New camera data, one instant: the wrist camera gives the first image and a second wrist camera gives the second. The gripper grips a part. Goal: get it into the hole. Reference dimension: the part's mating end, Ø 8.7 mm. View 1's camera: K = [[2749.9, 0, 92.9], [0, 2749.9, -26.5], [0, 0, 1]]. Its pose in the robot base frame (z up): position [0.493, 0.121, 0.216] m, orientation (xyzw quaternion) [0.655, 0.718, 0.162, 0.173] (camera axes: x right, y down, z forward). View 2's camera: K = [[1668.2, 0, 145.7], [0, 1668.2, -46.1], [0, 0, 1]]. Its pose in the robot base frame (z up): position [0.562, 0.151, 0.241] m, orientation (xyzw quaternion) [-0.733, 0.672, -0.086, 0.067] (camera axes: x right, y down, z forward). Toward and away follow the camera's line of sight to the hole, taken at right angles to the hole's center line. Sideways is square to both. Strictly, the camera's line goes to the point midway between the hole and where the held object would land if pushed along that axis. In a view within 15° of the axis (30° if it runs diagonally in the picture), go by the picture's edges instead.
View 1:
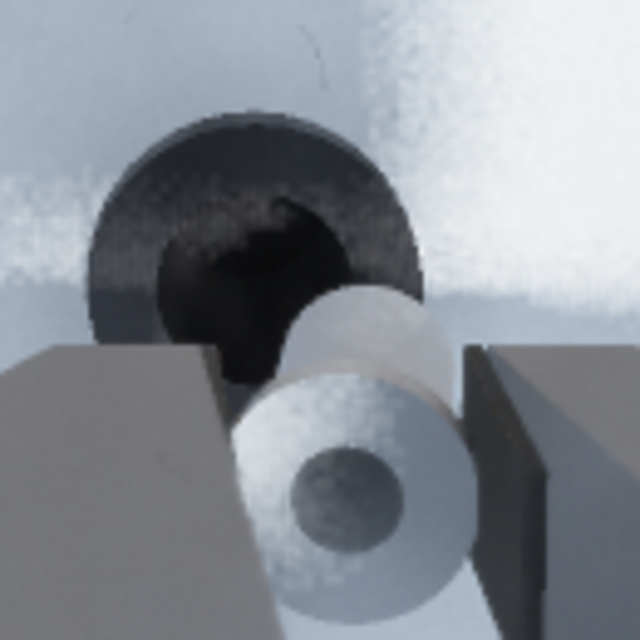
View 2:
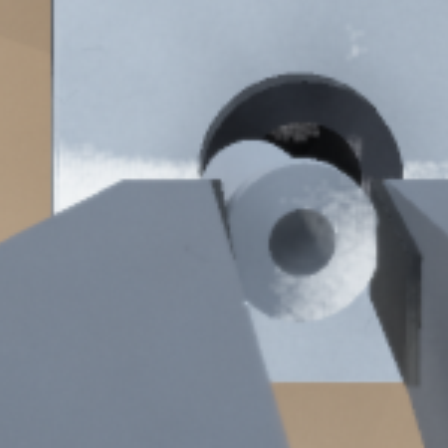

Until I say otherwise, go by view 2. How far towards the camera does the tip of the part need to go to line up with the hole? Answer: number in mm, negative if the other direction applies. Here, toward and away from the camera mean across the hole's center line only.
-3.7

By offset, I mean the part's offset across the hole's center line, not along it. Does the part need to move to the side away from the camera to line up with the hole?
Yes

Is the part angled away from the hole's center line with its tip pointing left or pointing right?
left

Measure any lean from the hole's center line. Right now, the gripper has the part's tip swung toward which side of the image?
Left

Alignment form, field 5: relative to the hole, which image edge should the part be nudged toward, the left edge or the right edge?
Right edge
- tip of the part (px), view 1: (368,367)
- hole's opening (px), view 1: (254,289)
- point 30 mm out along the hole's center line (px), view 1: (270,458)
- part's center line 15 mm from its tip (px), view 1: (350,475)
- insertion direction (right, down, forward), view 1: [0.04, -0.13, 0.99]
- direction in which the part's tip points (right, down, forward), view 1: [0.15, -0.19, 0.97]
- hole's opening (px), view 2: (302,181)
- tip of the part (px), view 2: (250,191)
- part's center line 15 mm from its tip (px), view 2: (293,233)
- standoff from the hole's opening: 9.3 mm
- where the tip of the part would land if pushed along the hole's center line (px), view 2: (240,163)
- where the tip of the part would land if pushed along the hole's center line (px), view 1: (357,320)

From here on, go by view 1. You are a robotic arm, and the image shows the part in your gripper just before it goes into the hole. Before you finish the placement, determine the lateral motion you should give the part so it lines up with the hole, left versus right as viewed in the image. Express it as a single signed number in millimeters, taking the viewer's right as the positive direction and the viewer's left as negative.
-5.6 mm

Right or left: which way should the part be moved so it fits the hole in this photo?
left
